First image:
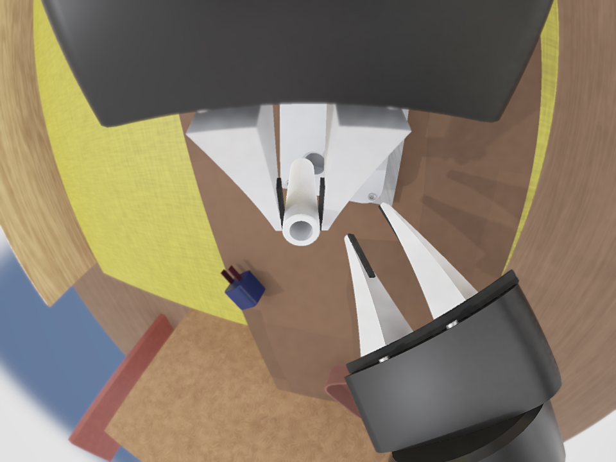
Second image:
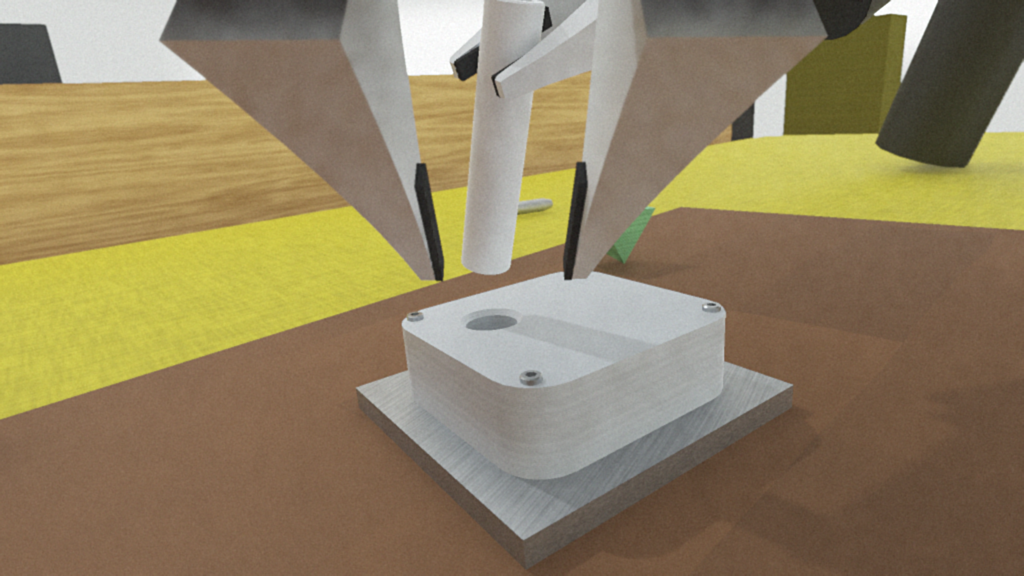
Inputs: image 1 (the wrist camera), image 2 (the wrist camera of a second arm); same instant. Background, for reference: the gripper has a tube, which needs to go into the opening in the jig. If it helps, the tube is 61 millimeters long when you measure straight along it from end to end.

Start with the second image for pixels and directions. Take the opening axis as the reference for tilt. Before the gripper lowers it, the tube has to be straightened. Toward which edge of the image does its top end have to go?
Left
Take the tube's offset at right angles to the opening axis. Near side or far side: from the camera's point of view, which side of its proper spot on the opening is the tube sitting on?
Far side
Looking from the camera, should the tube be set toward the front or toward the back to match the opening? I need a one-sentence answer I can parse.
It should be set toward the front.
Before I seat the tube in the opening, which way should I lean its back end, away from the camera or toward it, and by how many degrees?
Away from the camera, by 14 degrees.
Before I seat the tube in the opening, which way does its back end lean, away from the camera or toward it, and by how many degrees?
Toward the camera, by 14 degrees.
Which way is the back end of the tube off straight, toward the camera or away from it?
Toward the camera, by 14°.
